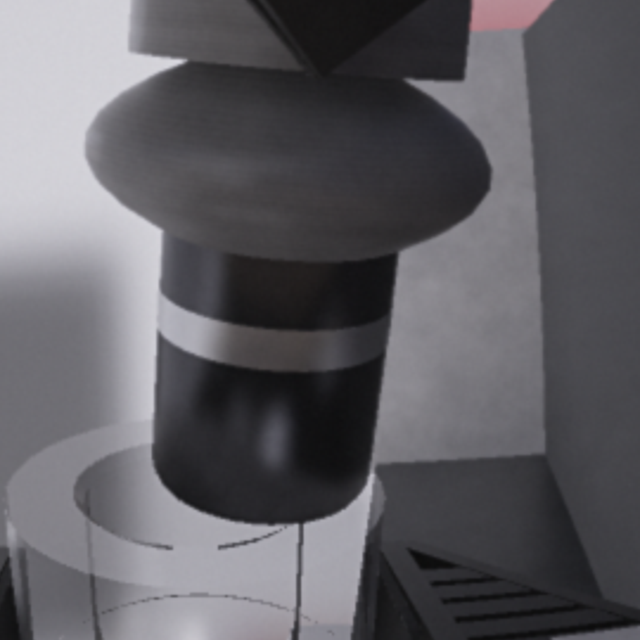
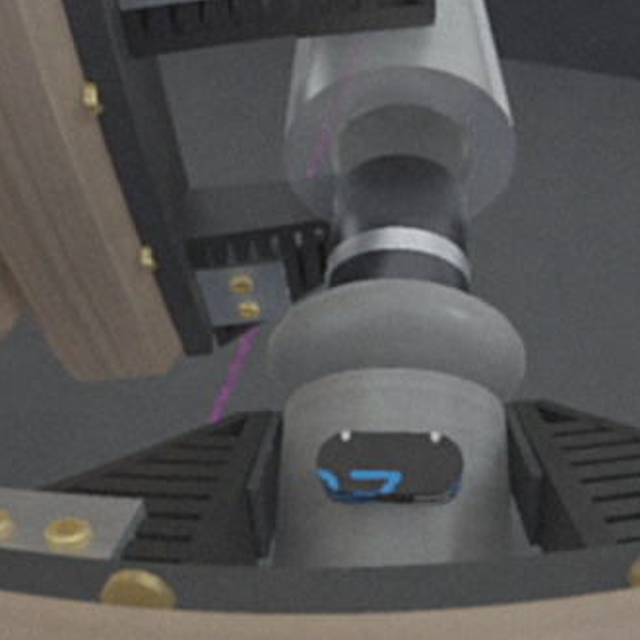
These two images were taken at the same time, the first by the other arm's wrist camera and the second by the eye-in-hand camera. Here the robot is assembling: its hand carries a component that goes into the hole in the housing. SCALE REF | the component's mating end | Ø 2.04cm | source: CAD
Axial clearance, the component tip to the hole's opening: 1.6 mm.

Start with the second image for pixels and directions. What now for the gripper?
Swing the component's back end 4° right and 3° towards the camera, pivoting on its leading end. Move the component 6 mm towards the camera. Then guide it straight in.

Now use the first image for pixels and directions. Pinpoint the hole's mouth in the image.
[194, 486]

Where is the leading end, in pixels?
[260, 471]

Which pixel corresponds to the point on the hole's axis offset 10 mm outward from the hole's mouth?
[192, 387]

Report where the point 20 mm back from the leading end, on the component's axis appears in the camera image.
[278, 266]

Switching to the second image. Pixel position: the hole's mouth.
[400, 161]

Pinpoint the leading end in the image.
[400, 197]

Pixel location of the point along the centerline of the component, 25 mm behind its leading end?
[396, 335]

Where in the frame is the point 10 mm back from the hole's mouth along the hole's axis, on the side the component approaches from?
[403, 208]

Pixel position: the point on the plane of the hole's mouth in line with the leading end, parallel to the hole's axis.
[400, 190]

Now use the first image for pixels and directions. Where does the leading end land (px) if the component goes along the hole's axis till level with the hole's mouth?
[260, 485]

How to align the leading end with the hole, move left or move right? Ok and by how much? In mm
6 mm left

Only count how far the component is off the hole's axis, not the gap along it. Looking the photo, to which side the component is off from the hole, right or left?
Right
